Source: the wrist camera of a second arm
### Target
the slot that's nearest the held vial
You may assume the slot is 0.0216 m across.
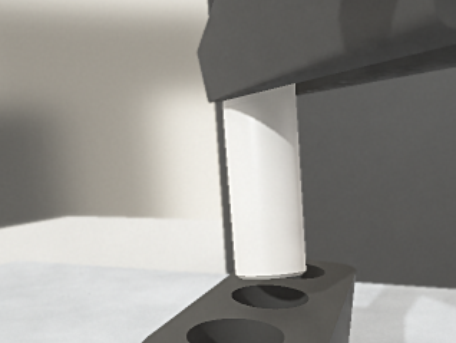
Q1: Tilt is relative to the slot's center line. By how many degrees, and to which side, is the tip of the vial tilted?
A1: 7° to the right

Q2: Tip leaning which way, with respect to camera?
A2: Toward the camera.

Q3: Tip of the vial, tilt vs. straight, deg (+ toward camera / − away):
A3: 10°
